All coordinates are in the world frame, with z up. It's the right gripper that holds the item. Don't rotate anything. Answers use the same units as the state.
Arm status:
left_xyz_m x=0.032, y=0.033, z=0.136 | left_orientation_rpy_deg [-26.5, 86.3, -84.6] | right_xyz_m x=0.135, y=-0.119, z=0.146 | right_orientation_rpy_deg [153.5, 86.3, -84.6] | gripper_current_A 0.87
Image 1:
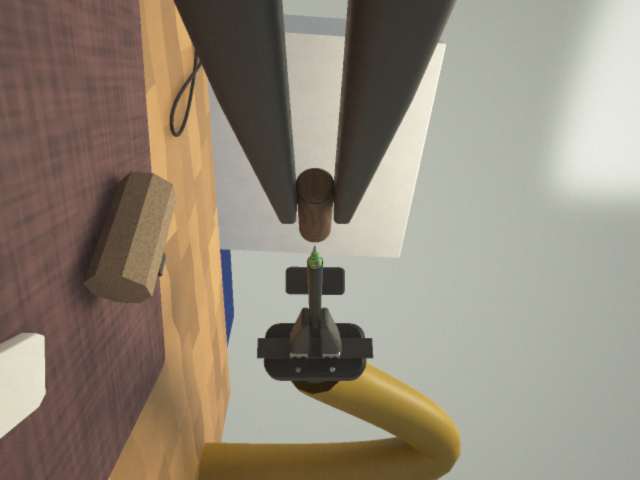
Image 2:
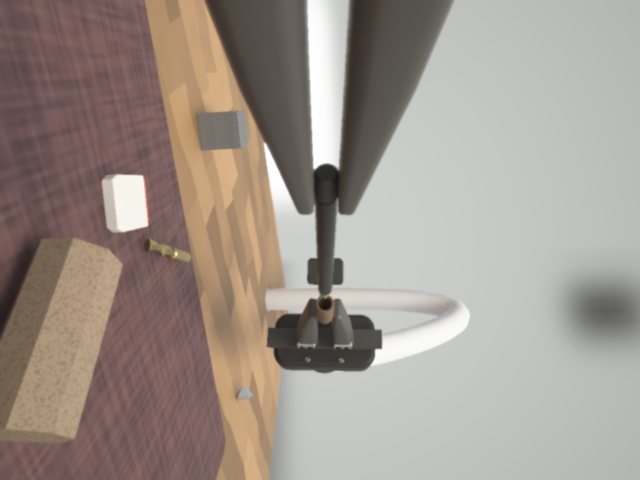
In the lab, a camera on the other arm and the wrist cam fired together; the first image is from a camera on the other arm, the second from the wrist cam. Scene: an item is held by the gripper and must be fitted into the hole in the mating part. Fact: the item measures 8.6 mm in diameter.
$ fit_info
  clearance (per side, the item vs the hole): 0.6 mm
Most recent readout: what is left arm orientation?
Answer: [-26.5, 86.3, -84.6]
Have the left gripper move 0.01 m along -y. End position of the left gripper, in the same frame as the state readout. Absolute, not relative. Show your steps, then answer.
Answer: Now at x=0.032, y=0.033, z=0.136
Move by x=0.000, y=-0.010, z=0.000
x: 0.032 + 0.000 = 0.032
y: 0.033 - 0.010 = 0.023
z: 0.136 + 0.000 = 0.136
Answer: x=0.032, y=0.023, z=0.136
